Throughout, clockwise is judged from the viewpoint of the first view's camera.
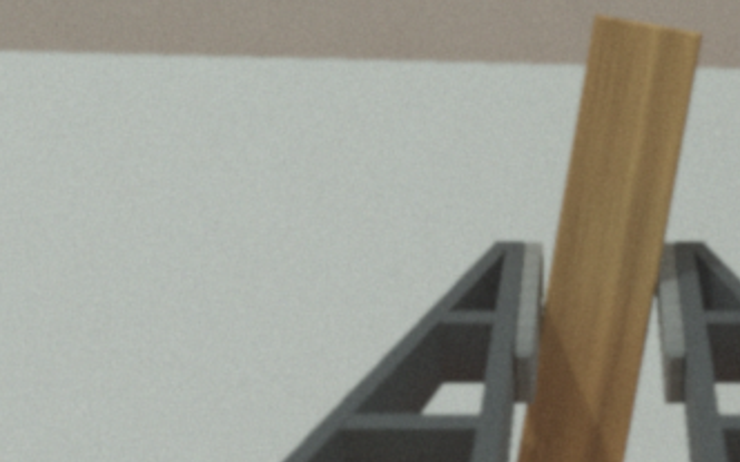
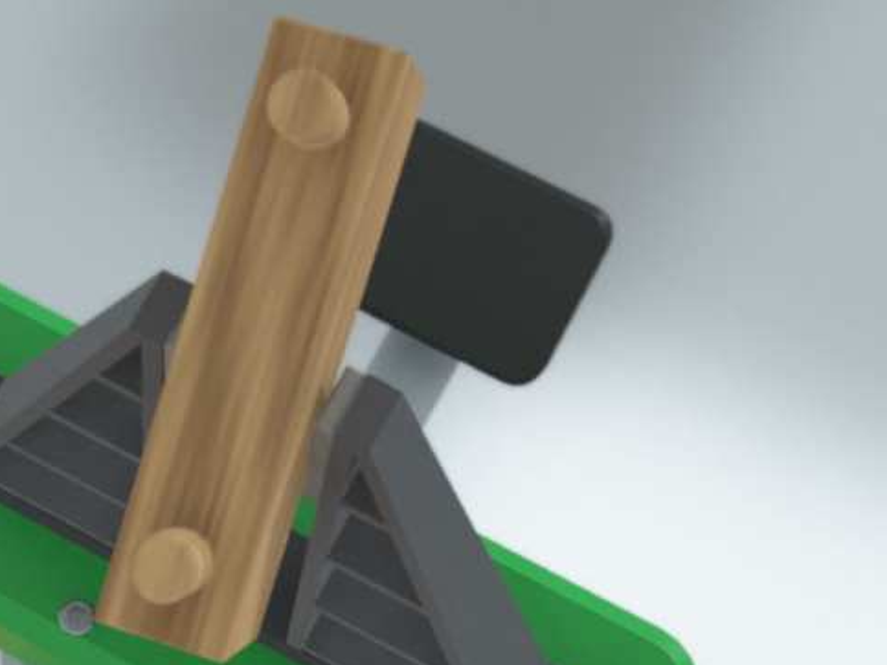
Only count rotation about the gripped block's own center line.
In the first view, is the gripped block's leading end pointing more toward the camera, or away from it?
Away
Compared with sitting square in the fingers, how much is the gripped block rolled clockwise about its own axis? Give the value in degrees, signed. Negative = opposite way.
10
